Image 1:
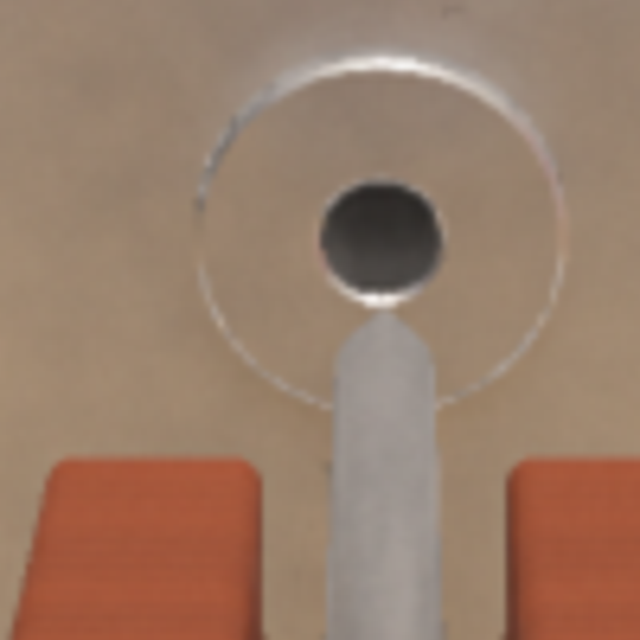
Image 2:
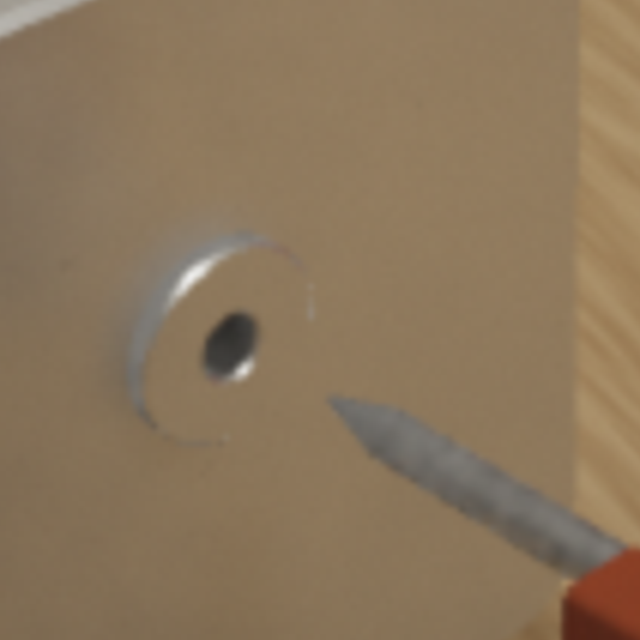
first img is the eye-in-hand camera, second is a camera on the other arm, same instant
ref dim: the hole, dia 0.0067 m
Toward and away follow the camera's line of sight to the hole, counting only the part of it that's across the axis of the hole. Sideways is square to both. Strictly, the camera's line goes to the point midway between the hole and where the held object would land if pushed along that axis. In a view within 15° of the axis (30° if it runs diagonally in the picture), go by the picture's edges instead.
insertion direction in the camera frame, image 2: [-0.64, -0.39, 0.67]
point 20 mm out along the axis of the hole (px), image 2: (379,438)
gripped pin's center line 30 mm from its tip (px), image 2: (577,549)
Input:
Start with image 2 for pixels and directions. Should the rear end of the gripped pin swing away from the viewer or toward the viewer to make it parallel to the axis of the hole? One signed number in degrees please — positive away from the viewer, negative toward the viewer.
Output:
0
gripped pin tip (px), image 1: (384,316)
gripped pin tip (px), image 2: (330,398)
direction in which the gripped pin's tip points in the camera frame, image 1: [0.00, -0.18, 0.98]
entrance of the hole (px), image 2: (232,347)
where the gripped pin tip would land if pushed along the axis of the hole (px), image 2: (233,339)
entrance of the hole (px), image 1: (380,240)
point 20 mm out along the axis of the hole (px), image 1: (380,379)
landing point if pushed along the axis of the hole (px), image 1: (384,227)
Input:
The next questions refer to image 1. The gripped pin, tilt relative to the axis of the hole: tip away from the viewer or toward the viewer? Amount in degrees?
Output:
0 degrees
